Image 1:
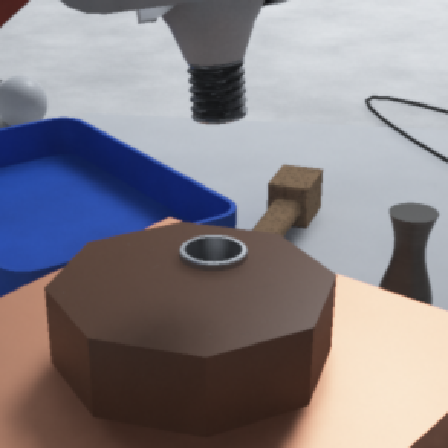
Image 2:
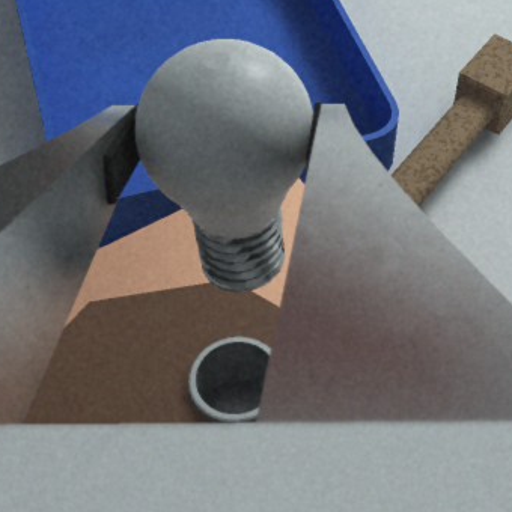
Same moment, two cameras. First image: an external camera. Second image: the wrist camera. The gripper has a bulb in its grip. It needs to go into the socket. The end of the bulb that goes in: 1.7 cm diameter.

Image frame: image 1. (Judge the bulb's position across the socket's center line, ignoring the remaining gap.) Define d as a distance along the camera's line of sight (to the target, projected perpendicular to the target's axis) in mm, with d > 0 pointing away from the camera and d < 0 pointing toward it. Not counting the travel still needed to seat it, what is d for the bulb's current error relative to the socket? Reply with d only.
2
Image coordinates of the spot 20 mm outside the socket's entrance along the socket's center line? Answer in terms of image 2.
(235, 326)
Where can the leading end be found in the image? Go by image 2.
(243, 259)
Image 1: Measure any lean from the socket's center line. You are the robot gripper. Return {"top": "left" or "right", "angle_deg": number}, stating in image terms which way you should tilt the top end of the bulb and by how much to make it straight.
{"top": "right", "angle_deg": 5}
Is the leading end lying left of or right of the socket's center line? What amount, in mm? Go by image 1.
2 mm right
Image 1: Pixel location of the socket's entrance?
(213, 249)
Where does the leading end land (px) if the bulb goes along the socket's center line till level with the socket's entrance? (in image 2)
(245, 372)
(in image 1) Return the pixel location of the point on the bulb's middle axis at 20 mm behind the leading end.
(214, 46)
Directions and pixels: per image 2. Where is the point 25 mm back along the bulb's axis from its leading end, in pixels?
(231, 172)
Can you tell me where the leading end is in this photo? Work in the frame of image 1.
(219, 116)
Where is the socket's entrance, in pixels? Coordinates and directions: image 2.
(236, 377)
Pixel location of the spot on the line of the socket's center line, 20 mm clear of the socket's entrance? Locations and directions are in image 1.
(213, 188)
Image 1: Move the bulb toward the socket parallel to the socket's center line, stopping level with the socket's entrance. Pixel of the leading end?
(218, 246)
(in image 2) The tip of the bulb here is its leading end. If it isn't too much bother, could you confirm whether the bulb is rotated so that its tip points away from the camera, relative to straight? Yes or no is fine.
No
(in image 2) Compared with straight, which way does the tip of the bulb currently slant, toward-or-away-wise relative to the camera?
Toward the camera
